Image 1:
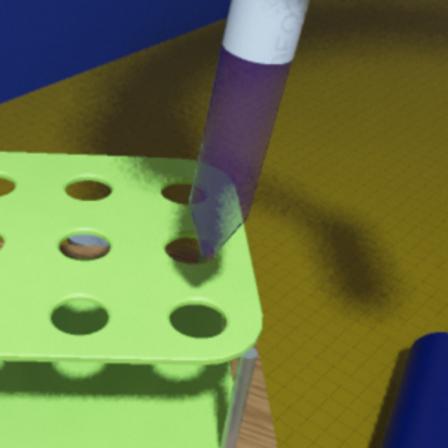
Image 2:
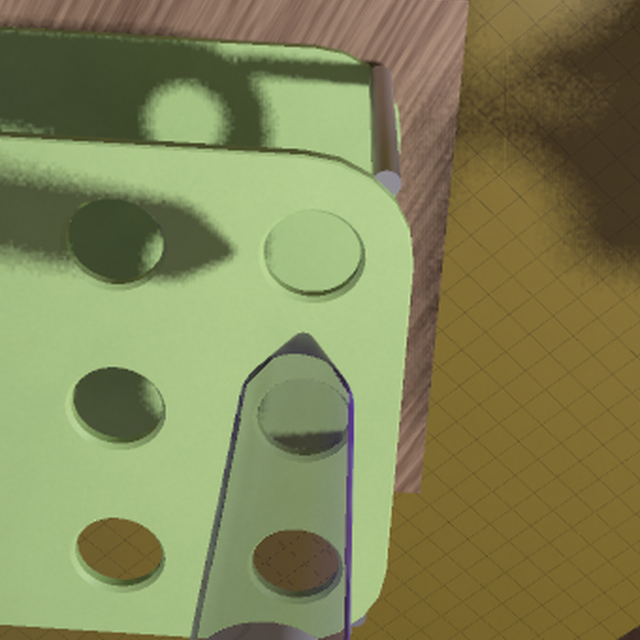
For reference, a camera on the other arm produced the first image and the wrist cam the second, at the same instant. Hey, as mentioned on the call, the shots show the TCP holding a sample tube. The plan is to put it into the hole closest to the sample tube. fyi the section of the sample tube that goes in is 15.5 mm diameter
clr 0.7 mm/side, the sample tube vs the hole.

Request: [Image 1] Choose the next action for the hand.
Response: Swing the sample tube's tail end 5 deg to the left, pivoting on its tip. Then slide it straight in.
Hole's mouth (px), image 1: x=198, y=317
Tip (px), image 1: x=207, y=253
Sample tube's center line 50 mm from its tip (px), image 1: x=253, y=66
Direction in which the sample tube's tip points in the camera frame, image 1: [-0.14, 0.72, 0.68]
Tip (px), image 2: x=303, y=344
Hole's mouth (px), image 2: x=311, y=256
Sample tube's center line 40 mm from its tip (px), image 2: x=278, y=569
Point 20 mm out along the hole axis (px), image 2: x=305, y=334
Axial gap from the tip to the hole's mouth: 22.5 mm
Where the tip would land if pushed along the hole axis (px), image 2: x=310, y=256
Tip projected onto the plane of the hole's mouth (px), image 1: x=198, y=316

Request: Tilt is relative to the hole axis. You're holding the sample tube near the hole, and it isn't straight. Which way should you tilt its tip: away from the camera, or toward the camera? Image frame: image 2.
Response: toward

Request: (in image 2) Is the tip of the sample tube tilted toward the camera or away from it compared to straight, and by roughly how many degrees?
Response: Away from the camera, 5°
